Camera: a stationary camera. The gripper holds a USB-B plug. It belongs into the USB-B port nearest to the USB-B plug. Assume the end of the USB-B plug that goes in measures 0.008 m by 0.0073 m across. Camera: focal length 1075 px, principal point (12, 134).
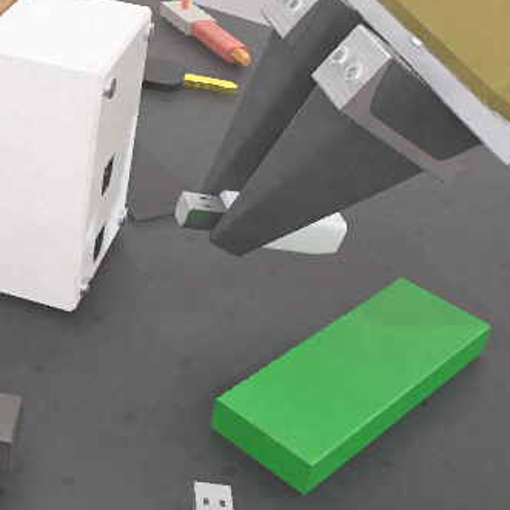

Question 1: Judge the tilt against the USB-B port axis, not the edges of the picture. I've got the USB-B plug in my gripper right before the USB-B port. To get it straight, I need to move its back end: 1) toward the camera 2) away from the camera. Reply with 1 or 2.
1
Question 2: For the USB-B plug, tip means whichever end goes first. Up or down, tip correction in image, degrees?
Up 5°
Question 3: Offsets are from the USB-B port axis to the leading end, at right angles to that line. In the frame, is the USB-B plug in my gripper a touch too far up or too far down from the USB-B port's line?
down
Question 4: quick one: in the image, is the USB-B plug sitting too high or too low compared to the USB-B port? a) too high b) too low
b
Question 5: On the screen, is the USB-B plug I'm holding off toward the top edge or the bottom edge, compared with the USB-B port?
bottom
